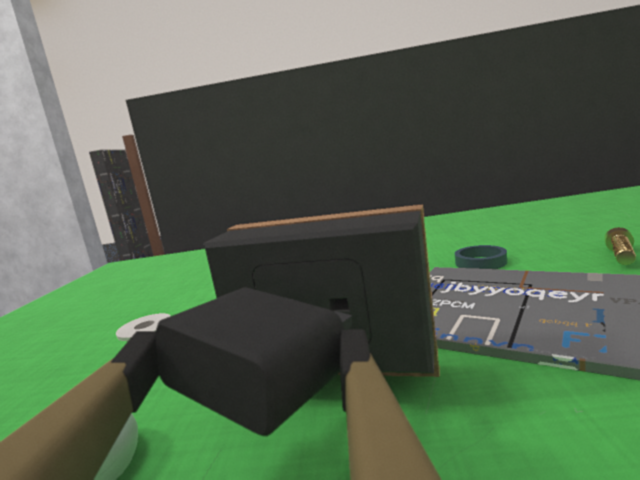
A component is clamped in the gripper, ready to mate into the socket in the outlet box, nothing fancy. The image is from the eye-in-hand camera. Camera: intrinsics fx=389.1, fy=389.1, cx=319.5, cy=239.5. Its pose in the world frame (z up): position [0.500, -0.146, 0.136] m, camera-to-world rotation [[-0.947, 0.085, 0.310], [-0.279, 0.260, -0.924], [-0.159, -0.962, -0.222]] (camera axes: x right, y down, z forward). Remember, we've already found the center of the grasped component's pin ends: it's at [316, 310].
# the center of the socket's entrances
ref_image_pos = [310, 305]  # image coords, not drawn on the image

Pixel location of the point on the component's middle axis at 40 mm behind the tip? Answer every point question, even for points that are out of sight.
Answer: [233, 359]
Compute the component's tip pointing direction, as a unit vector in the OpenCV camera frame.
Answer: [0.55, -0.17, 0.82]
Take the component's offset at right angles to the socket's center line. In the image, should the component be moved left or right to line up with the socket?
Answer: Left
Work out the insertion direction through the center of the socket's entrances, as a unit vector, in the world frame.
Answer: [0.00, -1.00, 0.00]
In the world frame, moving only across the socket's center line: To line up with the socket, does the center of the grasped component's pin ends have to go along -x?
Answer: no
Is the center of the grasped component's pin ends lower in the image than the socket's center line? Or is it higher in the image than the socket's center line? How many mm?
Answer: higher, 2 mm
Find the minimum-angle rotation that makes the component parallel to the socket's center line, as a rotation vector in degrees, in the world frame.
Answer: [-6, 0, 16]
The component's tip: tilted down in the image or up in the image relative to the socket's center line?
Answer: down
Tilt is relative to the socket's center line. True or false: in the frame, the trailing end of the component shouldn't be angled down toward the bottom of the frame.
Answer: False
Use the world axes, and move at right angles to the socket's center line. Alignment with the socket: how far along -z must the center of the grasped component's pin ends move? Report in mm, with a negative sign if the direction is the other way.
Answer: 1
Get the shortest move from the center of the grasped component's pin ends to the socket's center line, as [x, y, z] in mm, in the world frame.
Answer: [5.1, 0.0, -1.2]
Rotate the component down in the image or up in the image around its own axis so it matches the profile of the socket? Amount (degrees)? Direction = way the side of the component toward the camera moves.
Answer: up, 9 degrees
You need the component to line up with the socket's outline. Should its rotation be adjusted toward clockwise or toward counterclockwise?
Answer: It should be adjusted toward counterclockwise.
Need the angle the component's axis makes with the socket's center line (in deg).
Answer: 17 degrees
